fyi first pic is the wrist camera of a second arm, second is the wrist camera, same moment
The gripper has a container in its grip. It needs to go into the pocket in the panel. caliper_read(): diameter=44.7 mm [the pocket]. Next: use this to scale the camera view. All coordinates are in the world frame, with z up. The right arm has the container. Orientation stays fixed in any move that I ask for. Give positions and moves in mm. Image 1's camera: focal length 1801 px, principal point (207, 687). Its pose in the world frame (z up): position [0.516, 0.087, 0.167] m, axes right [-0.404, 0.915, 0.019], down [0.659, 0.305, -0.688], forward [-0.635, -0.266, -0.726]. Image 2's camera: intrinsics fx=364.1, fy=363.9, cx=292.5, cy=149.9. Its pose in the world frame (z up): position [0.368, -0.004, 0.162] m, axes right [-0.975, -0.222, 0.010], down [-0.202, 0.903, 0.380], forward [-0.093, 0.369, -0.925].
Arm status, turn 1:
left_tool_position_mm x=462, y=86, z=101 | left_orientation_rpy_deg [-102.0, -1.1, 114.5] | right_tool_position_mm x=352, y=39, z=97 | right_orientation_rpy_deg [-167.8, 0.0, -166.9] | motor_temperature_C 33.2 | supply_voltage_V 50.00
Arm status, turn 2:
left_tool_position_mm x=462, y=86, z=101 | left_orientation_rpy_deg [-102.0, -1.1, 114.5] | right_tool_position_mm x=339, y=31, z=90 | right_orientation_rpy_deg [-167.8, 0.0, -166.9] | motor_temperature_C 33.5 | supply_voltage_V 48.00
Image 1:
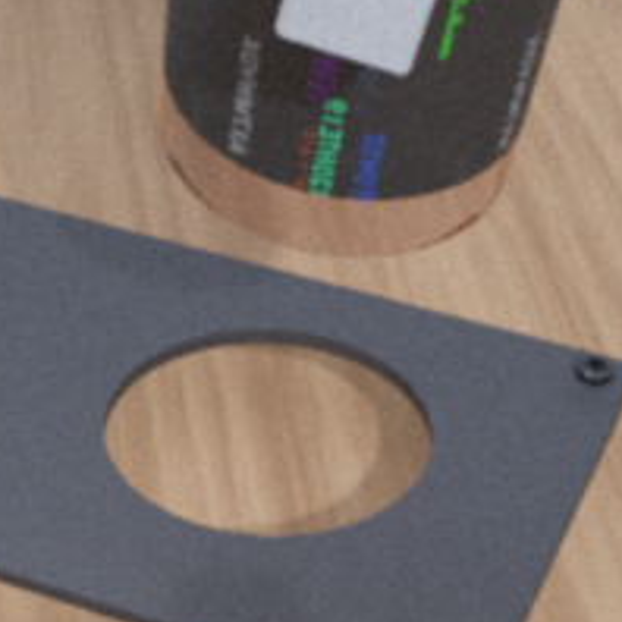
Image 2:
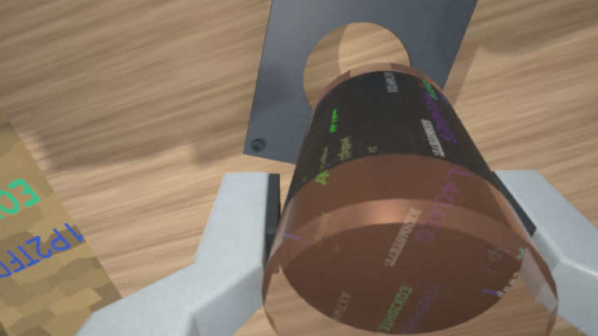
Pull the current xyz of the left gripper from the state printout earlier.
x=462, y=86, z=101
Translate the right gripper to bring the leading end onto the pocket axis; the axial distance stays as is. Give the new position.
x=339, y=25, z=90
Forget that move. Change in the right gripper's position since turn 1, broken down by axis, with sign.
x=-13, y=-8, z=-7
